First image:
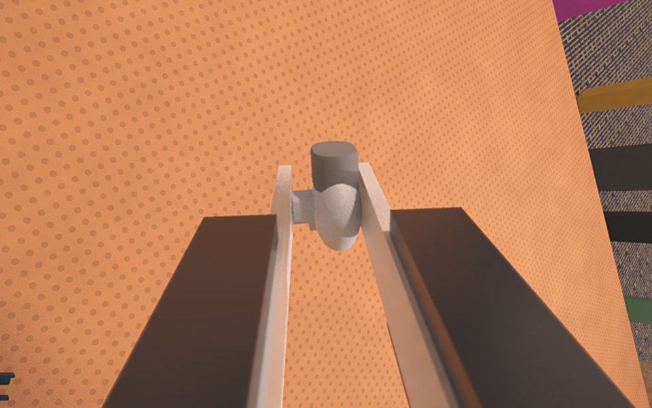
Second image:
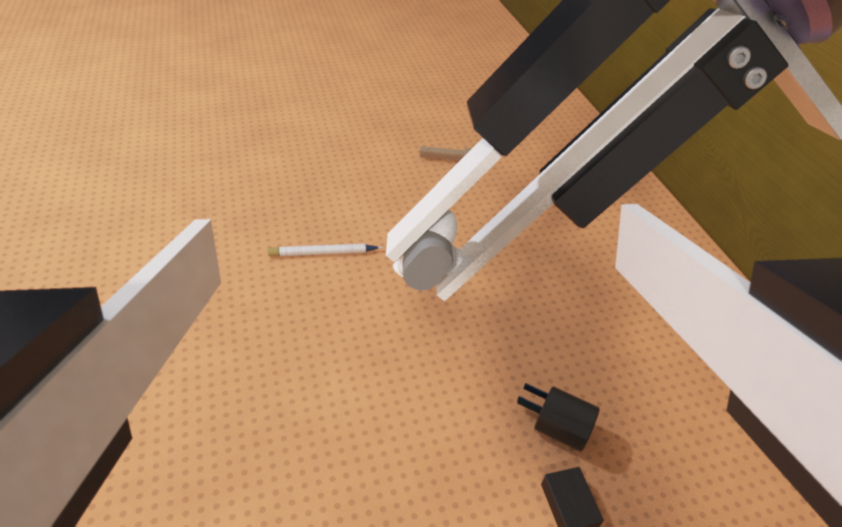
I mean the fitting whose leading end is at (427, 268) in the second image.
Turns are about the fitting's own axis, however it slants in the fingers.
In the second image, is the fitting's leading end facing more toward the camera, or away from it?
Toward

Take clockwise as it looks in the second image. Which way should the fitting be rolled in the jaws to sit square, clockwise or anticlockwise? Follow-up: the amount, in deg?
Clockwise, 5 degrees

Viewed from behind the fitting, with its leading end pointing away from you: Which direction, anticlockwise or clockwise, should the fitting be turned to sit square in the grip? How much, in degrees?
Anticlockwise, 5 degrees
